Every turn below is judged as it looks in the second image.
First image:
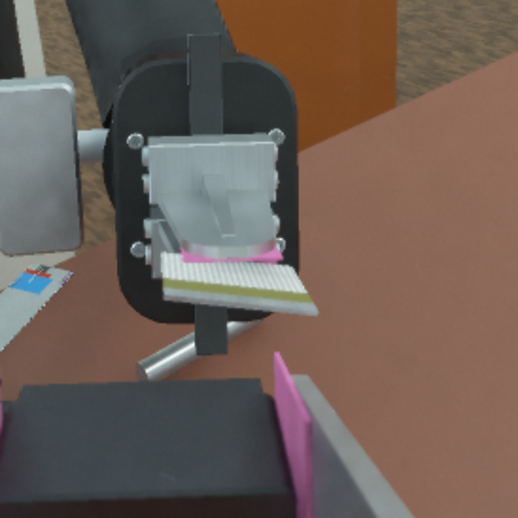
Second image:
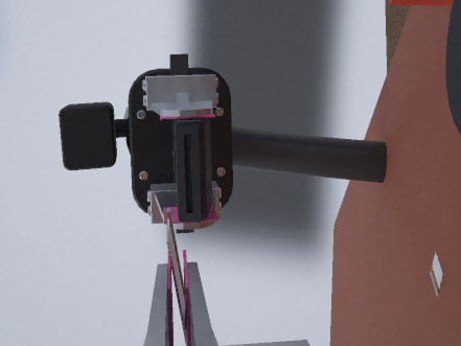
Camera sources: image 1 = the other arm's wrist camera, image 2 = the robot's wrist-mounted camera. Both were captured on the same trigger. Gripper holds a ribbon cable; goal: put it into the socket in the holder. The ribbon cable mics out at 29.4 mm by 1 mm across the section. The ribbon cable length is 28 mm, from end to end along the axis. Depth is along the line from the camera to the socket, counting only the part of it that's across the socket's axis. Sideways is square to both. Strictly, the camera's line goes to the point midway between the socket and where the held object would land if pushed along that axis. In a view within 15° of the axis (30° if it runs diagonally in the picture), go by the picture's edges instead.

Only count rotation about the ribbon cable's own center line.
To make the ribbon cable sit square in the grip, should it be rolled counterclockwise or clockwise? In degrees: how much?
8 degrees clockwise
